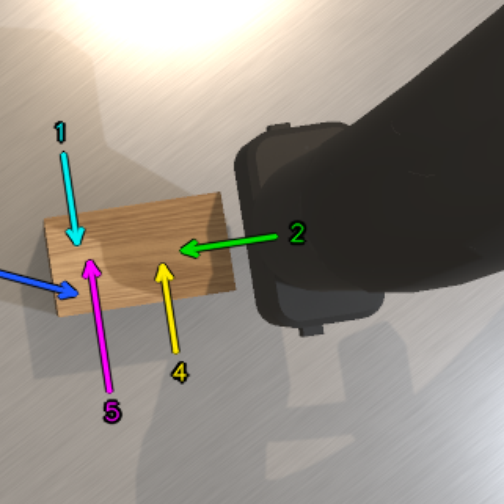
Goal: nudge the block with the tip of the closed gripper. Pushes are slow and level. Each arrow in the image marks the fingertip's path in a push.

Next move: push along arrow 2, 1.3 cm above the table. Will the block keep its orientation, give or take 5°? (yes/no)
yes
